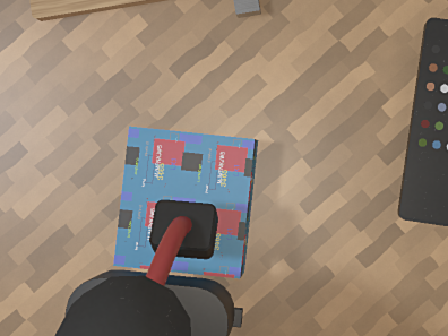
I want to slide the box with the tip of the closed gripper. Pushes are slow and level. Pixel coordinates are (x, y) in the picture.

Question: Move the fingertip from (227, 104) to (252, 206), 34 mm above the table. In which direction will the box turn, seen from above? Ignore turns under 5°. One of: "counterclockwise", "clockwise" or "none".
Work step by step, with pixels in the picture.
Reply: In the picture, it goes mostly down.
The center of mass is at (188, 201).
The push's line passes right of the center of mass.
Pushing down, right of the center of mass, turns it clockwise.
Answer: clockwise
